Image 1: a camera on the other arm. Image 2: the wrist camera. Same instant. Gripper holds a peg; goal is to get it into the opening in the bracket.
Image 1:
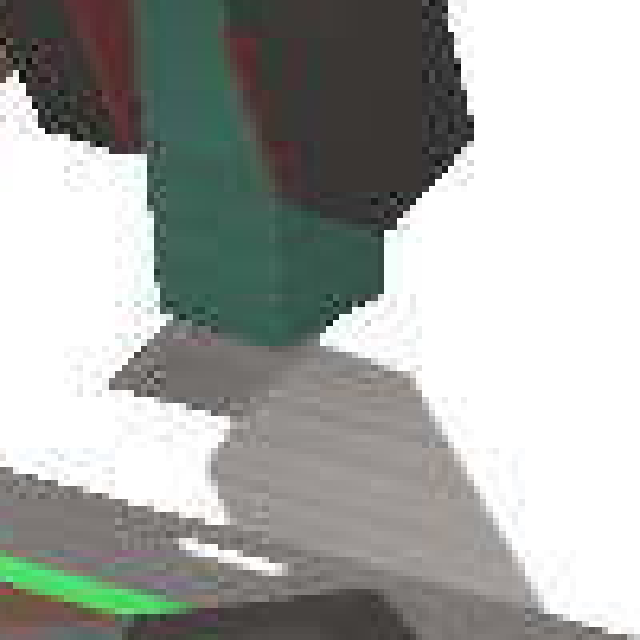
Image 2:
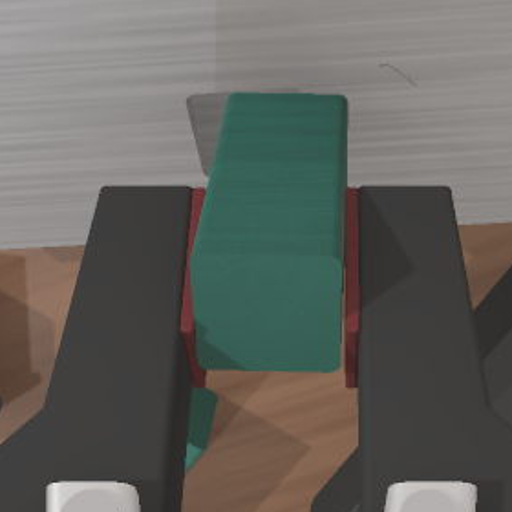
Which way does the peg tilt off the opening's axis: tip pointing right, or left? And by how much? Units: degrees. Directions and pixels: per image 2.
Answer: right, 2°
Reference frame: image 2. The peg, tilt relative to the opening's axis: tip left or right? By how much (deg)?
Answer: right, 2°
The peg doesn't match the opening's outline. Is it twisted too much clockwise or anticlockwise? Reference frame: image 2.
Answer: clockwise
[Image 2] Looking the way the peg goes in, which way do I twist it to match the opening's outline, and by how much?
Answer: Counterclockwise, 5°
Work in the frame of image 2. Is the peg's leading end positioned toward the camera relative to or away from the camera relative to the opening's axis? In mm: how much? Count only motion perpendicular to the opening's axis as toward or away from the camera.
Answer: toward, 3 mm
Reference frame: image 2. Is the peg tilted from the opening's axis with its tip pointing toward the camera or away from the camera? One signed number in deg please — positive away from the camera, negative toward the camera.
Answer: +13
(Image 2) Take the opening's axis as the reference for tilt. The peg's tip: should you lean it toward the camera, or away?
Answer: toward
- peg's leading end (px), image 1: [273, 301]
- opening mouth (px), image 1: [219, 353]
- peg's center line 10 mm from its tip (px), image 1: [264, 177]
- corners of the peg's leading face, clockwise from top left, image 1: [151, 312], [263, 253], [394, 290], [282, 351]
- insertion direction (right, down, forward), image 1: [0.19, 0.76, 0.62]
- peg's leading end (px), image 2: [288, 145]
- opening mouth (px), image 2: [251, 135]
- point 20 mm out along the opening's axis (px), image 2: [239, 268]
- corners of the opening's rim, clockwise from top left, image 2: [183, 95], [303, 87], [315, 172], [204, 178]
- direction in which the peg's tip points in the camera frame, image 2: [0.03, -0.54, 0.84]
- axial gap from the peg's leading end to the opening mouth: 5 mm
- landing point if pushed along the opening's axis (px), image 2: [290, 118]
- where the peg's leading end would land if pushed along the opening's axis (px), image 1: [284, 348]
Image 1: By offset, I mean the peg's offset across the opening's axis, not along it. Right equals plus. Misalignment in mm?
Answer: 5 mm
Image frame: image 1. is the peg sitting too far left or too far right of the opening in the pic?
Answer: too far right
